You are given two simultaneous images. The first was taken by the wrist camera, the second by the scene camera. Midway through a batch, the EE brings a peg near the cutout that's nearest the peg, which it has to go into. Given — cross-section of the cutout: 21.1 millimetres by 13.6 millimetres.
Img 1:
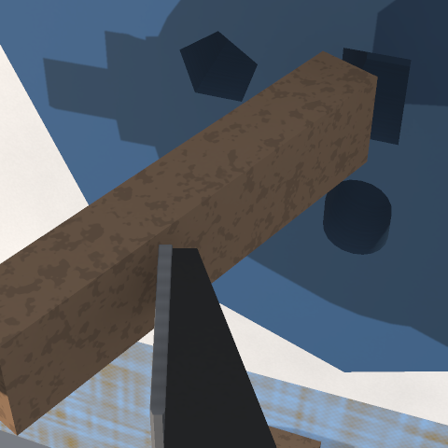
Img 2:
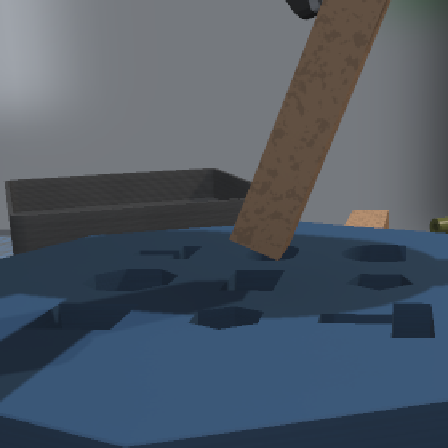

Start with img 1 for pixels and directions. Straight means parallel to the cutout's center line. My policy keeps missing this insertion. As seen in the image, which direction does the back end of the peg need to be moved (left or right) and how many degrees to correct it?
Right, 23 degrees
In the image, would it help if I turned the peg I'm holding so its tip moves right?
No
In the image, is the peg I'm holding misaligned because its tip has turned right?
Yes
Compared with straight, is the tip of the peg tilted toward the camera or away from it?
The tip is tilted 7° toward the camera.
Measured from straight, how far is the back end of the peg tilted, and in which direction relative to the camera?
7°, away from the camera
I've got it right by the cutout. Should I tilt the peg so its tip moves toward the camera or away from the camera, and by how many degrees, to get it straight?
Tip away from the camera, 7°
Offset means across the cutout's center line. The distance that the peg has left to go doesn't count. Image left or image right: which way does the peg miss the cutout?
Image left
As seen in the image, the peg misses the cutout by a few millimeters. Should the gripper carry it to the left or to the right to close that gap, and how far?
To the right, 4.1 mm
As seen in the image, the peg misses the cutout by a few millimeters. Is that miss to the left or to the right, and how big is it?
To the left, 4.1 mm
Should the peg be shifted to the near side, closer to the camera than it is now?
No
